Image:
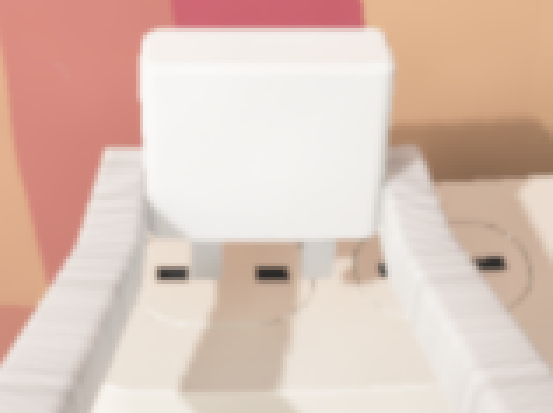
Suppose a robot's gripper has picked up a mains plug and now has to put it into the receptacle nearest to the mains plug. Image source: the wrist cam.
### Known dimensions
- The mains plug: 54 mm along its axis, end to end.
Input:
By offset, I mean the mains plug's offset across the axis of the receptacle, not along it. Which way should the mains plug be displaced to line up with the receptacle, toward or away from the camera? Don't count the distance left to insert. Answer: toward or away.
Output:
away
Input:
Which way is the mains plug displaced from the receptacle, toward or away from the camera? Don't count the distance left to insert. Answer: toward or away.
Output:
toward
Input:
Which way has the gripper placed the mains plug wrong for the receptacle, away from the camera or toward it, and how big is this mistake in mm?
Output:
Toward the camera, 13 mm.
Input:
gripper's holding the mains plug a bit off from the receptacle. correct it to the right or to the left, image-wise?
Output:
to the left
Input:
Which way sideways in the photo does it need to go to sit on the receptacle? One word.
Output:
left
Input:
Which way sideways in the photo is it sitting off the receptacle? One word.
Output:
right
